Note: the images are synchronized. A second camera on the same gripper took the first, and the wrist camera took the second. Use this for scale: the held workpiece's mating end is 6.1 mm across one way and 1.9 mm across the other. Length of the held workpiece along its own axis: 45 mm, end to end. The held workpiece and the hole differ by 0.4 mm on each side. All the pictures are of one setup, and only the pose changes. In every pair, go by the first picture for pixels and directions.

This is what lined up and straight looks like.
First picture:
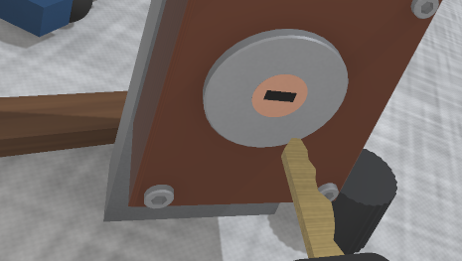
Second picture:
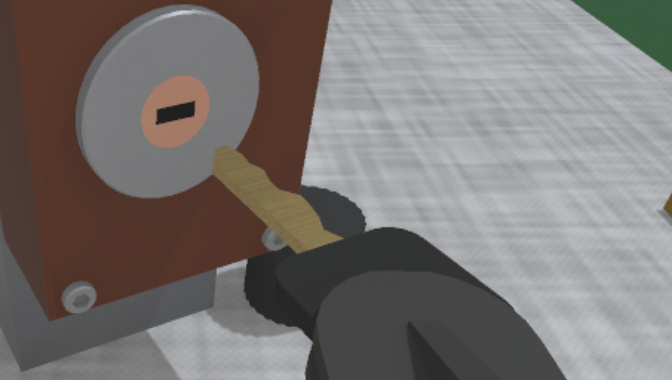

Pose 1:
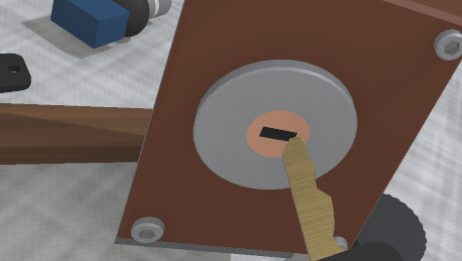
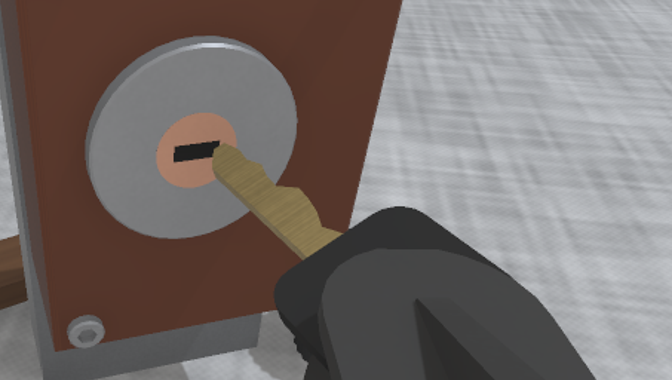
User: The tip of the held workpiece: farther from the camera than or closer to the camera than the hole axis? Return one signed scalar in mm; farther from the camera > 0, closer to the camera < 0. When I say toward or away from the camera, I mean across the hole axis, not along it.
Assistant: 0.9

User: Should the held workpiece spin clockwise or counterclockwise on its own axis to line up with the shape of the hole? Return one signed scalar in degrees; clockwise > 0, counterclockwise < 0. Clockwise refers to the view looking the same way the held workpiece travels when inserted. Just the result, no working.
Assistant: 22

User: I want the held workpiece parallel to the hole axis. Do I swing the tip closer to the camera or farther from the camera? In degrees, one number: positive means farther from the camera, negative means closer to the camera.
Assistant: 4
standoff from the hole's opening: 1.2 mm

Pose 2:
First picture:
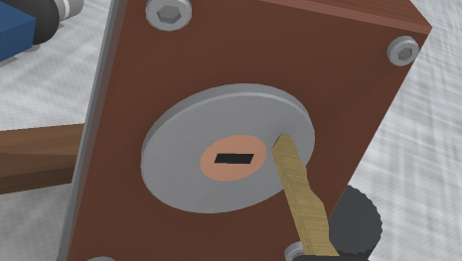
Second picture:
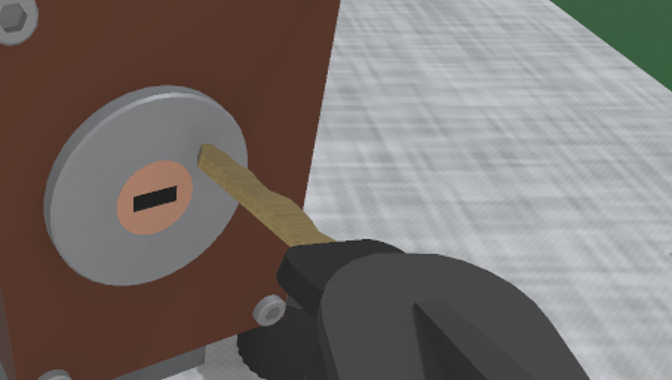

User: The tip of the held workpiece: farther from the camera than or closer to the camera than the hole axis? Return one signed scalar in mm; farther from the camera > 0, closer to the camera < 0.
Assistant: -2.2

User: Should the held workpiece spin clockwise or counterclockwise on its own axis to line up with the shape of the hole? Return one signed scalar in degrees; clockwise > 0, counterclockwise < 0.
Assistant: -17

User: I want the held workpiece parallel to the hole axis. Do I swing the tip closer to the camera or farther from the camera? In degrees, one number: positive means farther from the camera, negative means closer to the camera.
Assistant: 4
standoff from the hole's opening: 0.2 mm

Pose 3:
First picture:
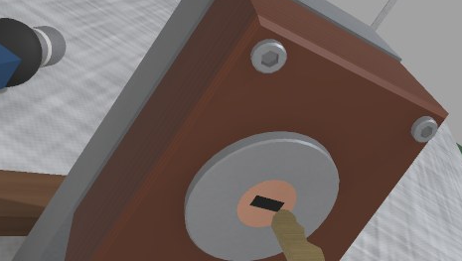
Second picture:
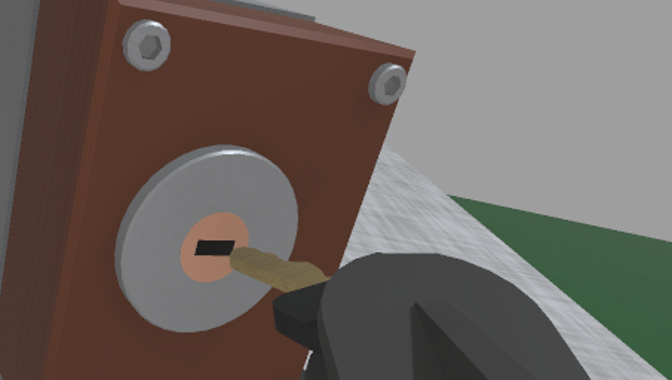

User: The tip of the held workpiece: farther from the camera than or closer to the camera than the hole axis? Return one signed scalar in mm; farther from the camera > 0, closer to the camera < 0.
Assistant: 2.5

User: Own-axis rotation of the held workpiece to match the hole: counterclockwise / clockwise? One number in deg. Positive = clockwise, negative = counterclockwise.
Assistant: 17

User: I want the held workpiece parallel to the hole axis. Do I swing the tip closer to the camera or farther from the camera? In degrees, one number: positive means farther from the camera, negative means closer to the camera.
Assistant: -16
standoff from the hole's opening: 1.8 mm
